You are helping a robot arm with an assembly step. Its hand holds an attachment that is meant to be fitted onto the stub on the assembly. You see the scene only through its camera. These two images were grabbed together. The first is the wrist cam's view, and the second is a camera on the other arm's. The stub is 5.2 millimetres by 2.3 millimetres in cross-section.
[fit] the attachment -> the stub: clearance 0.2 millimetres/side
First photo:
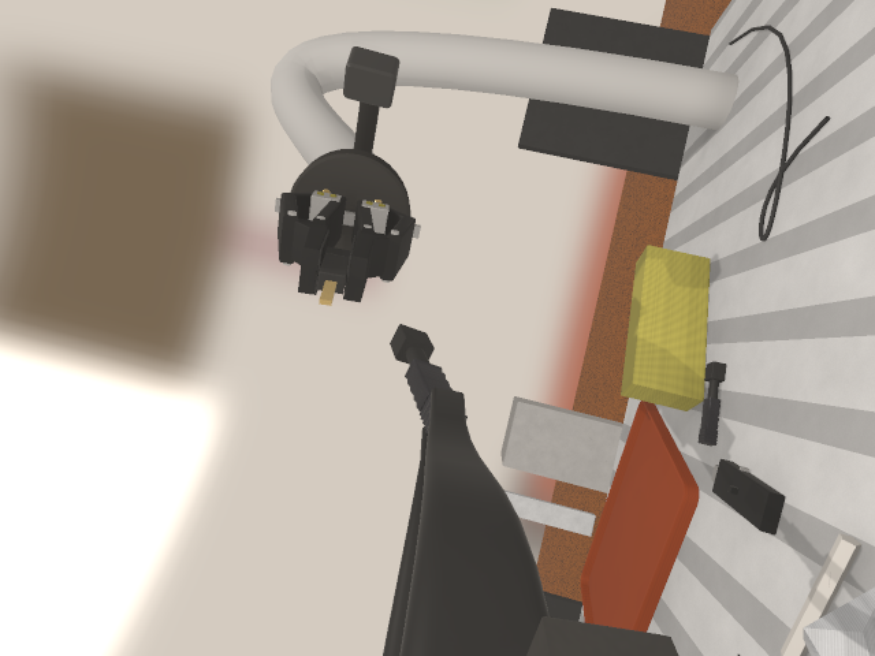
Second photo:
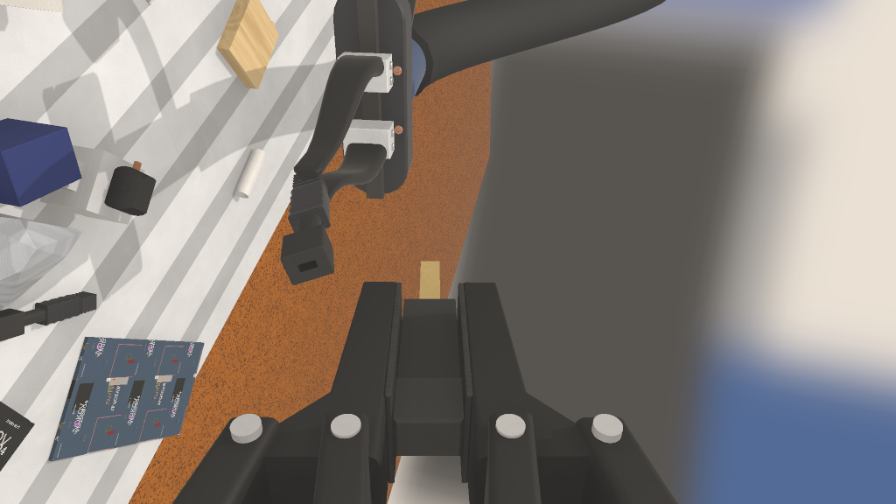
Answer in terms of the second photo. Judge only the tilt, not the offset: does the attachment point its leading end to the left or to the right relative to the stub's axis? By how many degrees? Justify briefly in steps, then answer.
Leading end at (307, 266)
50 mm back along its center line: (310, 195)
If it were straight, that would be at (333, 197)
The difference has a component of 22.8 px to the left
At about 2.73 px/mm, that's 22.8 / 2.73 = 8.4 mm
Its tail end leans asin(8.4 / 50) = 10° that way, so its leading end points to the right
Final answer: right, 10°
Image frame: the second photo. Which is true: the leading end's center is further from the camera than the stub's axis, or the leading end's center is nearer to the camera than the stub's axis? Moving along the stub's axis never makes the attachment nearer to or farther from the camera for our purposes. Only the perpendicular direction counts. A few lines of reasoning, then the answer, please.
The second photo: leading end at (307, 266), stub at (430, 264)
The first photo: leading end at (408, 338), stub at (325, 302)
Let g be the gap along the axis, d the offset away from the second photo's camera, and s the offset to the right in the second photo
s ≈ -34.4 mm
In the second photo it looks -0.8 mm out along the axis: 0.51 g - 0.84 d - 0.18 s = -0.8
In the first photo it looks 5.1 mm out along the axis: 0.4 g + 0.87 d + 0.31 s = 5.1
Solving: g = 9.2 mm, d = 13.9 mm
Final answer: further
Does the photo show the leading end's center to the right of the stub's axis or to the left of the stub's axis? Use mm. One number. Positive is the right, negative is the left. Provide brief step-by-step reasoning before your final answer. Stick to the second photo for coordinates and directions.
Leading end at (307, 266), stub at (430, 264)
Gap along the axis ≈ 9.1 mm
Pushed straight on, it lands at (301, 282)
Its miss has a component of 122.7 px to the left
Scale that way ≈ 3.57 px/mm
Offset = 122.7 / 3.57 = 34.4 mm
Final answer: -34.4
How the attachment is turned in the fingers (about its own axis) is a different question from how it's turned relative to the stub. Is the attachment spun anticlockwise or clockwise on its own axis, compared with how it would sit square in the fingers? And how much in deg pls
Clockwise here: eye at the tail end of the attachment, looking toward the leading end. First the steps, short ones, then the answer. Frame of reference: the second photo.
Across its leading end, its midline runs from (286, 272) to (329, 259)
Square in the fingers, that would run from (284, 267) to (330, 264)
So it's rolled about 15° clockwise
Final answer: clockwise, 15°
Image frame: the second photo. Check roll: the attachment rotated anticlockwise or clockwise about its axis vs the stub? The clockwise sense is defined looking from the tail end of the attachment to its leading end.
clockwise
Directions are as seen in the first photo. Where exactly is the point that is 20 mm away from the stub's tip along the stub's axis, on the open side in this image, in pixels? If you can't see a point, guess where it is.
(319, 322)
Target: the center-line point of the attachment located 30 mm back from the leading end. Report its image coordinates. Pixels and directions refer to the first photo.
(424, 374)
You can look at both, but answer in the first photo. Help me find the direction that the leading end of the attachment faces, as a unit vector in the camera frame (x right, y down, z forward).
[-0.25, -0.41, 0.88]
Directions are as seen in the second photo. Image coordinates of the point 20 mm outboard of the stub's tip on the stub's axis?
(430, 231)
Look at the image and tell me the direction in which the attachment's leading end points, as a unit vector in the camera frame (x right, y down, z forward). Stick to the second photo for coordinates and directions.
[0.19, 0.50, -0.84]
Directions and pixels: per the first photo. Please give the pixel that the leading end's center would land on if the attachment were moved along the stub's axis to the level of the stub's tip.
(407, 329)
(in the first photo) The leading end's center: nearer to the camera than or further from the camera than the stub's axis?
further
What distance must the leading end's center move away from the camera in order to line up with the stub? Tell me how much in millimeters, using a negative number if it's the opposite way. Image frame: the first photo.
-8.9
